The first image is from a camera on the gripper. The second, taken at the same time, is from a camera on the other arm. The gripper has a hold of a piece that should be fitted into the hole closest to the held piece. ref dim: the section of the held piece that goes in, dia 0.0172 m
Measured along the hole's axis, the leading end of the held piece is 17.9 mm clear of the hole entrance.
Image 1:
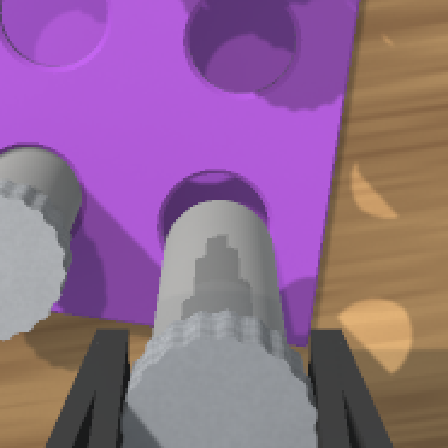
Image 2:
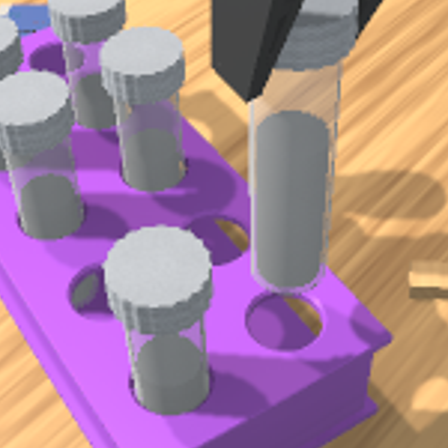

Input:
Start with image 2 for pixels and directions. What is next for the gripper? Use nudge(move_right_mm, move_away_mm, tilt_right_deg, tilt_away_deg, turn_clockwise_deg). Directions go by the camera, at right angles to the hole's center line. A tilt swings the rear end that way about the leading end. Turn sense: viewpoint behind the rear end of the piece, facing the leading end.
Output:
nudge(-0.1, -0.8, 0, 0, 0)
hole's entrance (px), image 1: (215, 227)
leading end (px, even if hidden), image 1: (219, 251)
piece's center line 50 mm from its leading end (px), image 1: (219, 359)
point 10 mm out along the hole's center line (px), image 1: (215, 242)
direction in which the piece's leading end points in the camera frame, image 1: [0.00, -0.08, 1.00]
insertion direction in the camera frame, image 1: [0.00, -0.08, 1.00]
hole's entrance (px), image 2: (285, 318)
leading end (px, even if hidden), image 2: (288, 268)
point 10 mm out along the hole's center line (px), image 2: (286, 292)
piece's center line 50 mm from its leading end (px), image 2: (294, 97)
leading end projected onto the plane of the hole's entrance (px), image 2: (286, 315)
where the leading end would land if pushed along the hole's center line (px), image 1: (219, 224)
